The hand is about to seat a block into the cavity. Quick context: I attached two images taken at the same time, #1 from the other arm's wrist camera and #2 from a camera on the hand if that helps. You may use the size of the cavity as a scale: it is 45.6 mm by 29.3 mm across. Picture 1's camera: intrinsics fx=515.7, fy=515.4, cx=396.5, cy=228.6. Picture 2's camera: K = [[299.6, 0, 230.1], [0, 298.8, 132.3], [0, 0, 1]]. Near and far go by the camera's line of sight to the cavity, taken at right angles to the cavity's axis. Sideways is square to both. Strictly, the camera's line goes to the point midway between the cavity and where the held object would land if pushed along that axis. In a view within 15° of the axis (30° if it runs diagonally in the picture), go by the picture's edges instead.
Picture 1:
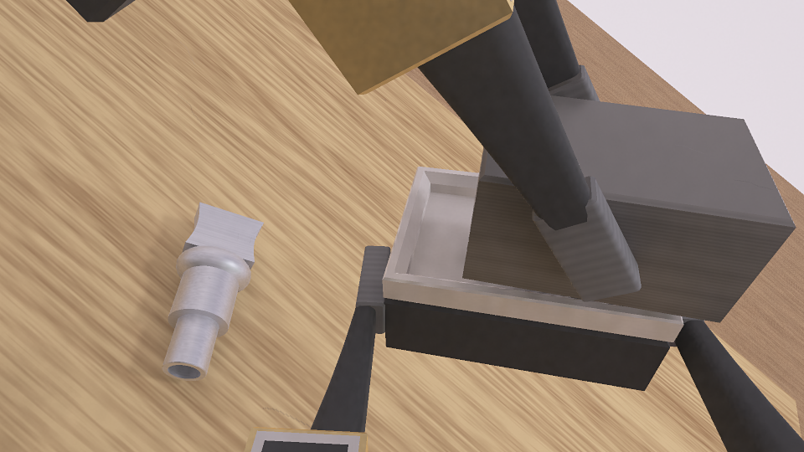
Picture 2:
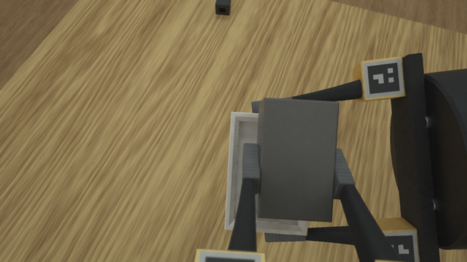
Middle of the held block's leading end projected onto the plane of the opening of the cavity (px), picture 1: (578, 260)

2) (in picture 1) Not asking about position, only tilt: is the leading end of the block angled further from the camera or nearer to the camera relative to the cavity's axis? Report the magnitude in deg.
1° further
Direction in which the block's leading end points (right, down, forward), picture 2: [0.01, -0.01, 1.00]

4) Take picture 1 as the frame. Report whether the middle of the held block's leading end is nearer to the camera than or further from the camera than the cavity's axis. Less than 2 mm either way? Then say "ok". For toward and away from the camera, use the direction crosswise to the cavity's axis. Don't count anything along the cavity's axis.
Nearer

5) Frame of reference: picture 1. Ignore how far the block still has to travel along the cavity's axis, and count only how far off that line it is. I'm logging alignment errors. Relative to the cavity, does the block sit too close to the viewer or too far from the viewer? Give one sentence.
It sits too close to the viewer.
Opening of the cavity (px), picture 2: (269, 174)

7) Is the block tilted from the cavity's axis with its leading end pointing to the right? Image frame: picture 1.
No

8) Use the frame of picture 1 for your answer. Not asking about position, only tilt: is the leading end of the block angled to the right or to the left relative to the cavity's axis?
Left
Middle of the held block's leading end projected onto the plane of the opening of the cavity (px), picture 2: (285, 153)
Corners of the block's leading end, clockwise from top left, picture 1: (479, 188), (685, 219), (712, 321), (466, 278)
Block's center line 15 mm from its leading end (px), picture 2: (293, 157)
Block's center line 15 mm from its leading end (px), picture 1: (606, 186)
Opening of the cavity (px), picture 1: (528, 231)
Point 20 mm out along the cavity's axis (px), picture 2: (273, 184)
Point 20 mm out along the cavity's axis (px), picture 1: (546, 149)
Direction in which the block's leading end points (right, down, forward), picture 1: [-0.02, 0.71, 0.71]
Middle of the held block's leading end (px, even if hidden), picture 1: (582, 247)
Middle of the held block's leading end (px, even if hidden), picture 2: (286, 154)

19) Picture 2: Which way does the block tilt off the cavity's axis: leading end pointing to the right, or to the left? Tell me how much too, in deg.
2° left
